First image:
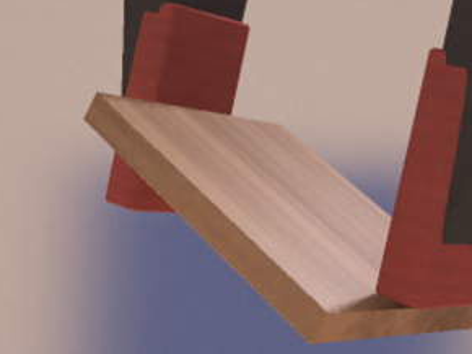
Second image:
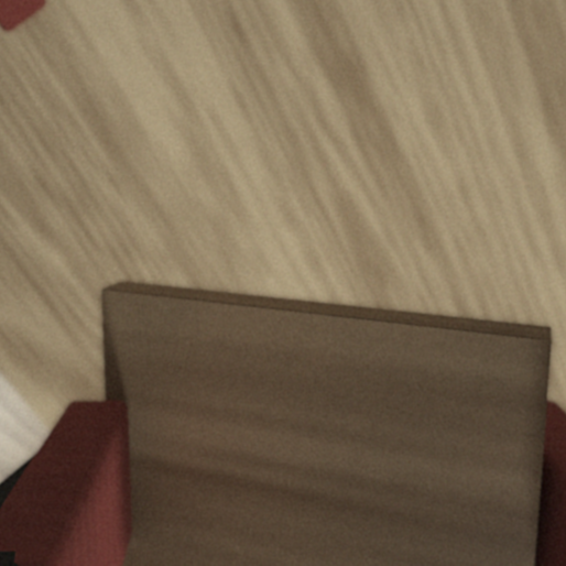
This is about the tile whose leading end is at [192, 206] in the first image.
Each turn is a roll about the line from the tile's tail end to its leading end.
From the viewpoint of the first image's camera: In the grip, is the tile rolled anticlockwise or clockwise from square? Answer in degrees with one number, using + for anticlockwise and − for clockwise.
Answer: -21.4
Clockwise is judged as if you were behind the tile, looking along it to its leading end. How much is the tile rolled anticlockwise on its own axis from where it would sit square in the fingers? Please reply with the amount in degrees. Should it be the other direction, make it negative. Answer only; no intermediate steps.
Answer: 21.4
